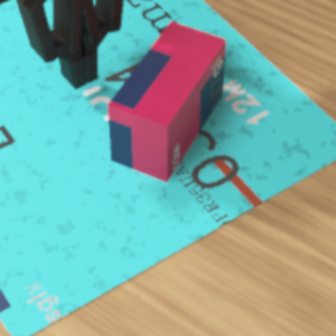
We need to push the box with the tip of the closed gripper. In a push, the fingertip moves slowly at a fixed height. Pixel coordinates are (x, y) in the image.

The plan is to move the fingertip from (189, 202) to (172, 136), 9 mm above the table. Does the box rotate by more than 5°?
Yes.
